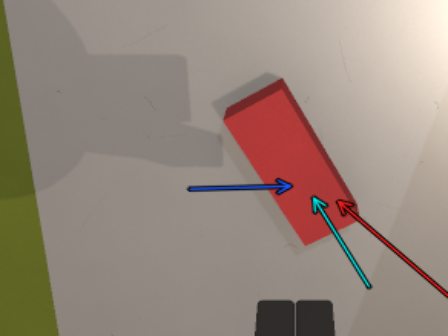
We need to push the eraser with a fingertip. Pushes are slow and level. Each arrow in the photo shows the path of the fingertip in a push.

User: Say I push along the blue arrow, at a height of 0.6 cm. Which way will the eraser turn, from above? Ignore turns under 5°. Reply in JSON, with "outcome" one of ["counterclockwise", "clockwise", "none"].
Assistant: {"outcome": "counterclockwise"}
